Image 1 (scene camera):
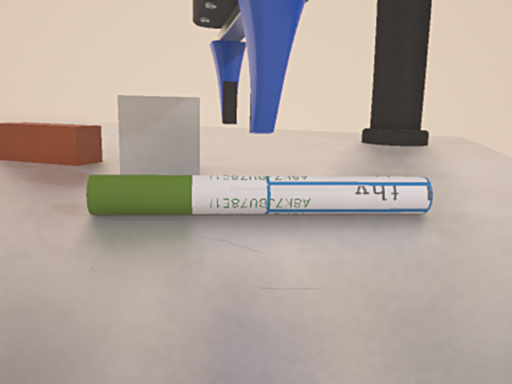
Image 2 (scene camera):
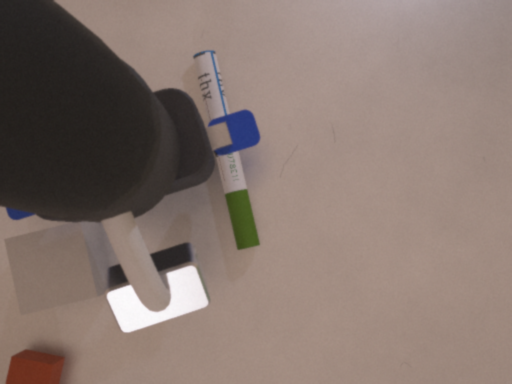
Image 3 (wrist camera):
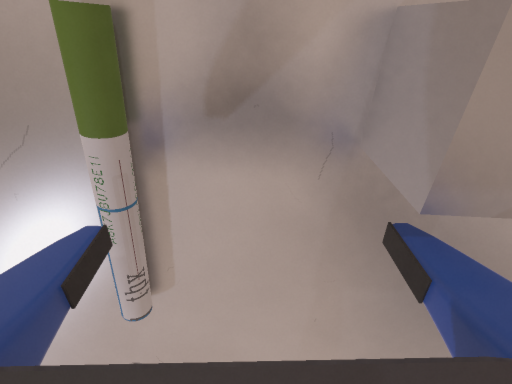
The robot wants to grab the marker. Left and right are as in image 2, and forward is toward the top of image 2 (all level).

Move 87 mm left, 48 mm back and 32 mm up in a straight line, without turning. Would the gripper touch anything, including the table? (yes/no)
no
